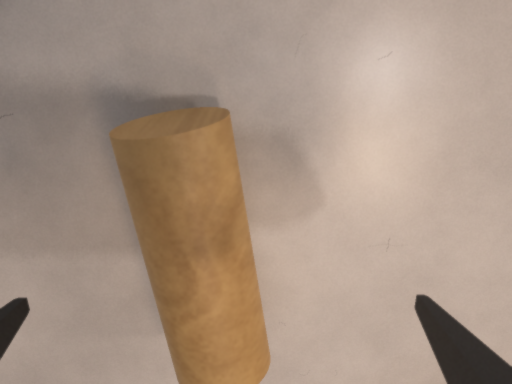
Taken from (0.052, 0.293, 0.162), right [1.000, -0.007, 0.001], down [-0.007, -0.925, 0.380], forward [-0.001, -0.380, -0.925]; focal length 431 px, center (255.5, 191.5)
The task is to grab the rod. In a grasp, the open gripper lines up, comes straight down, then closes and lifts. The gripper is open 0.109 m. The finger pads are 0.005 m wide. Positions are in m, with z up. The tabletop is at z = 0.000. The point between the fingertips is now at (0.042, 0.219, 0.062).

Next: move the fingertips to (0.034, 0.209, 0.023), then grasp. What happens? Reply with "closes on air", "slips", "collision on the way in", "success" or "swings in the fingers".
success
